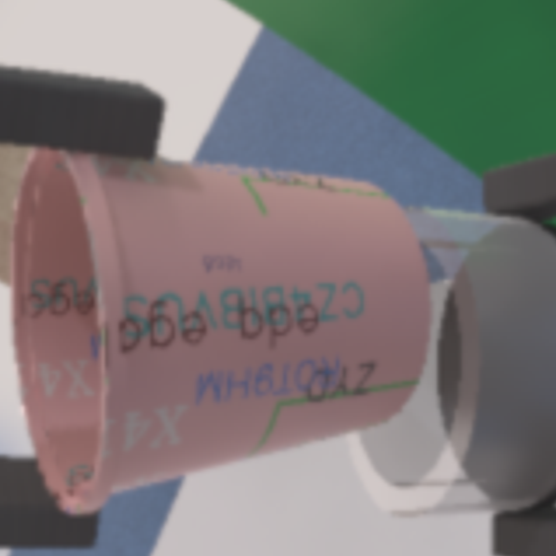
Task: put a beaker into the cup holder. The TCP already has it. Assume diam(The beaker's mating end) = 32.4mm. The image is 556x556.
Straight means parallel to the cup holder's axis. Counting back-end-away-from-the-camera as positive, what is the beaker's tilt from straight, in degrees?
-11.1 degrees
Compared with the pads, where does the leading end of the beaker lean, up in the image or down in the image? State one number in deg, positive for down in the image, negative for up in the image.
-4.7
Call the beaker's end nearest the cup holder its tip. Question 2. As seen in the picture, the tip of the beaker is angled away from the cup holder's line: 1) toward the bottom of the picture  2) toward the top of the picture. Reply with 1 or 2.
2
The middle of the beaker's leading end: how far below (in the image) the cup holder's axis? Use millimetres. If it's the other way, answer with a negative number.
-7.6
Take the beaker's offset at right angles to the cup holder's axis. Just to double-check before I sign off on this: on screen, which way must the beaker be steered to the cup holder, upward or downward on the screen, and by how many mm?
Downward, 7.6 mm
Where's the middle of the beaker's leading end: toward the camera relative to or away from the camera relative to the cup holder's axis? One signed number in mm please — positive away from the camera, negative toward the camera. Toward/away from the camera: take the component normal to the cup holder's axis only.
-3.6
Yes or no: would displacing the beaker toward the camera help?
No
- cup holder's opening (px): (398, 362)
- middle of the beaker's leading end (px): (352, 304)
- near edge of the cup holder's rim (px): (461, 368)
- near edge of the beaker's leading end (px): (430, 300)
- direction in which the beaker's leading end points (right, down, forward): [0.87, -0.08, 0.48]
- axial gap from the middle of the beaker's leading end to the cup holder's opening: 8.7 mm
